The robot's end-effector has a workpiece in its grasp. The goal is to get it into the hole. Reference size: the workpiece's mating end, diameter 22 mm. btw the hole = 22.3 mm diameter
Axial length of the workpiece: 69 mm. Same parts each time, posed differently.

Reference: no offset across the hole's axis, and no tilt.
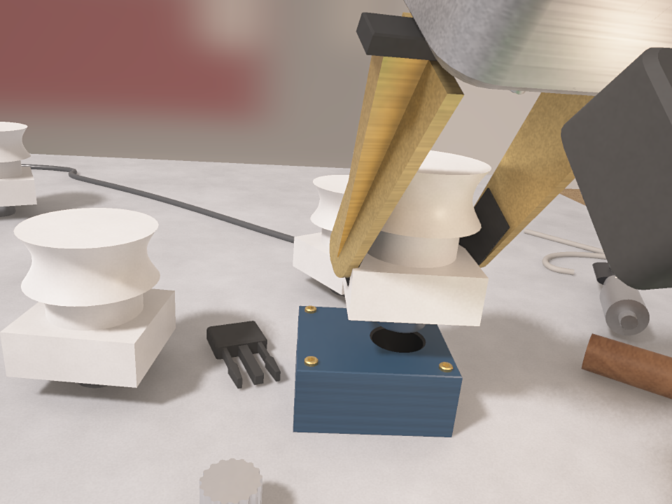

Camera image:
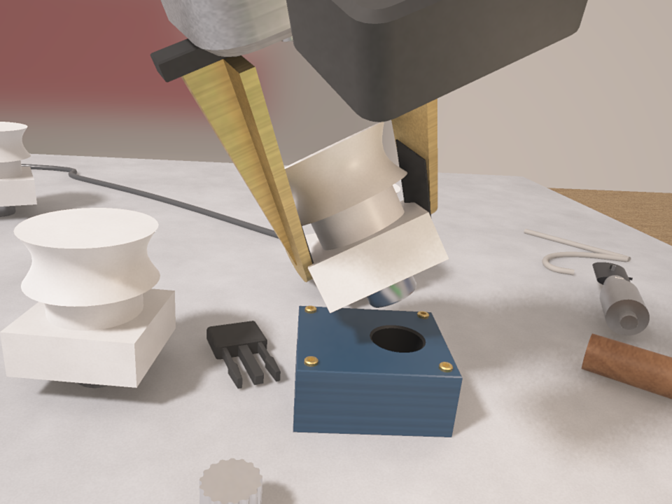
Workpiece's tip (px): (393, 295)
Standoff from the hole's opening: 0.0169 m

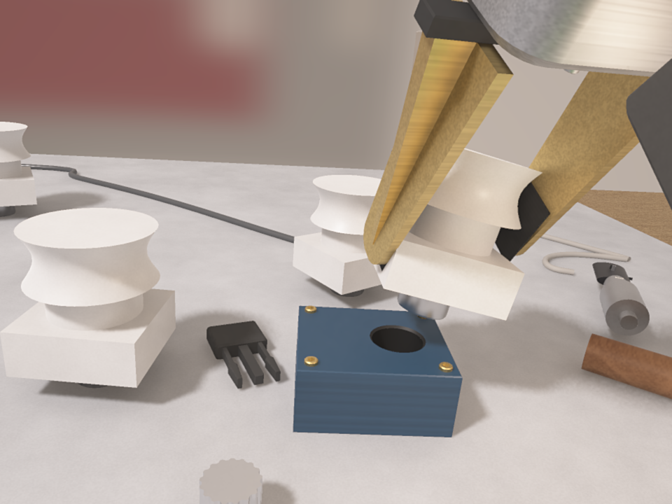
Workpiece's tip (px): (421, 308)
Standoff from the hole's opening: 0.0133 m
